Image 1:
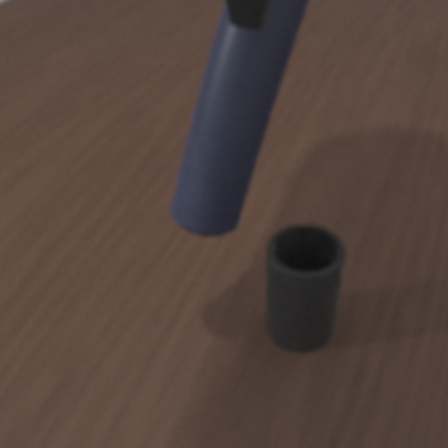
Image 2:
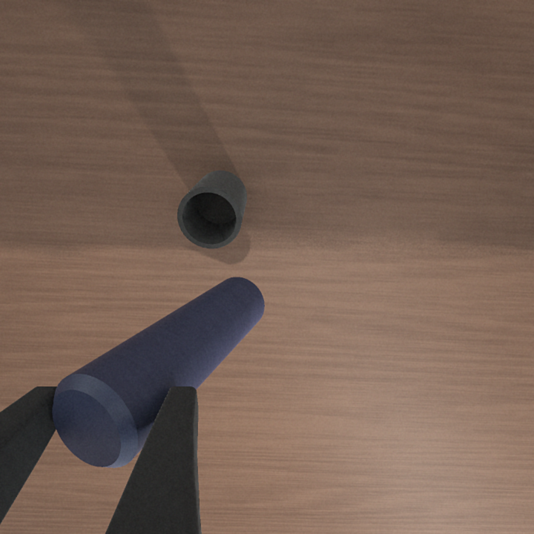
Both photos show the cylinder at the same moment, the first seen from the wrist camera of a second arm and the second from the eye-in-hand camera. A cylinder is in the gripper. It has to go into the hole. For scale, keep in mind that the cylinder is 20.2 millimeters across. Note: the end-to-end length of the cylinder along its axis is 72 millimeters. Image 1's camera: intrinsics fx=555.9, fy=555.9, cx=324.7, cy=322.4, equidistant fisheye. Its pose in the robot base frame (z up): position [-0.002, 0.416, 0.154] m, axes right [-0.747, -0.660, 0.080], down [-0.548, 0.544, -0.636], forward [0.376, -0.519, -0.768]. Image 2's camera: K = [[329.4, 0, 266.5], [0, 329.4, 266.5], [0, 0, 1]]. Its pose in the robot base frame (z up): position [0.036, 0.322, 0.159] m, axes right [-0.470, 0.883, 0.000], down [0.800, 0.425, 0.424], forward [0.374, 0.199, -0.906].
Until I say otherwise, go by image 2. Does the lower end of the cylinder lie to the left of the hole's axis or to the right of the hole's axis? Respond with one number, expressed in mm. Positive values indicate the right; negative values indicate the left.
20.1

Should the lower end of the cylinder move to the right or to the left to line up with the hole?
Left

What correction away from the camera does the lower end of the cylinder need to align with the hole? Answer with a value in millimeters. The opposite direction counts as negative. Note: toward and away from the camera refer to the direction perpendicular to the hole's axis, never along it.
-23.5

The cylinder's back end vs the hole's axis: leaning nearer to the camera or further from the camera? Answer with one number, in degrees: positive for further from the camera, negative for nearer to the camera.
-4

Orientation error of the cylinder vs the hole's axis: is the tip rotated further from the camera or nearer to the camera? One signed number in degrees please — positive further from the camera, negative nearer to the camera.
4

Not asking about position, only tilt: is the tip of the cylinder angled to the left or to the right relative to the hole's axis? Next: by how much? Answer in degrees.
Right, 22°

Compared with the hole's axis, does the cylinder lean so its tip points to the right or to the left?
Right

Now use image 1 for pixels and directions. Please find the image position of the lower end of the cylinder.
(202, 223)

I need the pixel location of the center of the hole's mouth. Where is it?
(306, 248)

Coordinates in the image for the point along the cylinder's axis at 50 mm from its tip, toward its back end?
(249, 54)

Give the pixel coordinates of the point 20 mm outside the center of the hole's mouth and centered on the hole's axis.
(310, 197)

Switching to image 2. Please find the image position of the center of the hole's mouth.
(209, 219)

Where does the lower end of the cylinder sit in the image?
(241, 300)

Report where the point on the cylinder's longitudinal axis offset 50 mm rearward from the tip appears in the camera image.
(159, 368)

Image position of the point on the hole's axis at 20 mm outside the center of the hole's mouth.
(199, 237)

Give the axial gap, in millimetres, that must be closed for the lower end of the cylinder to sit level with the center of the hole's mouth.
12.9 mm

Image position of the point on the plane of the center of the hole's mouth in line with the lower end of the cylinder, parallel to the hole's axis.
(243, 284)

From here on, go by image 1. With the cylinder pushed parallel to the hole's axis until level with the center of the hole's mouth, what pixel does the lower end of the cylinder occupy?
(205, 255)

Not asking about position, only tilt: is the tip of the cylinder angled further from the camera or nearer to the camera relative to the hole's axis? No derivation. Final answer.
Nearer

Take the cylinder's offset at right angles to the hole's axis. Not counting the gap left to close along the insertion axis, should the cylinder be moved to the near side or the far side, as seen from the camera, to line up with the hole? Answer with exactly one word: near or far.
far

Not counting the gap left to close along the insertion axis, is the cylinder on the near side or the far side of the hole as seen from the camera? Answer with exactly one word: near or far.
near
